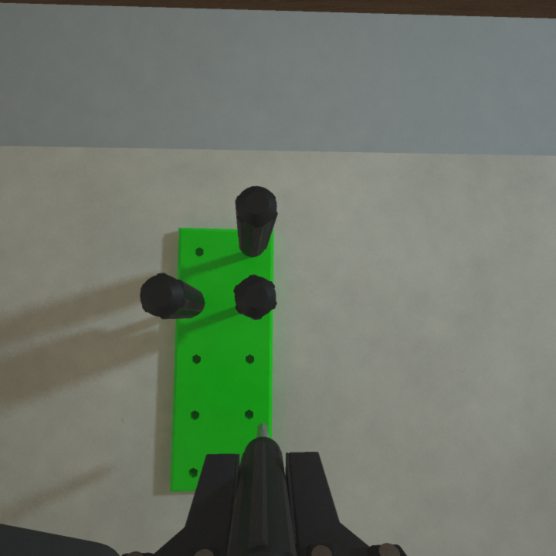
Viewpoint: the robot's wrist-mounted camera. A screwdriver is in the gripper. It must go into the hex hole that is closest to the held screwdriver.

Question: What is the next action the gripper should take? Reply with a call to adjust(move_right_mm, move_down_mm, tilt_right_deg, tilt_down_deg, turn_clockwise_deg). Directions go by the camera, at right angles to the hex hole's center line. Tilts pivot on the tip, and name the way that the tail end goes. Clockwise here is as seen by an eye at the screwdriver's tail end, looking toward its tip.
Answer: adjust(-5.5, 4.8, 3, 0, 1)
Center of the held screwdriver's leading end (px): (262, 428)
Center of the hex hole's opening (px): (249, 414)
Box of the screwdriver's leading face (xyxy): [257, 422, 267, 433]
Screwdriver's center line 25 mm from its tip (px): (262, 447)
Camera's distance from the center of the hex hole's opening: 22.8 cm
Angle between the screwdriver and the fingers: 23°
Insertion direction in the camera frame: [-0.09, 0.10, 0.99]
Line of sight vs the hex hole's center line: 14°
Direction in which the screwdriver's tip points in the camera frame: [-0.04, 0.09, 0.99]
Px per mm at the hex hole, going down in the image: 1.8
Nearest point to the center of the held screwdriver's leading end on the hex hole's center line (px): (250, 439)
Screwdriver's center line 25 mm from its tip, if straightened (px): (265, 447)
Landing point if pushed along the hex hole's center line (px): (258, 405)
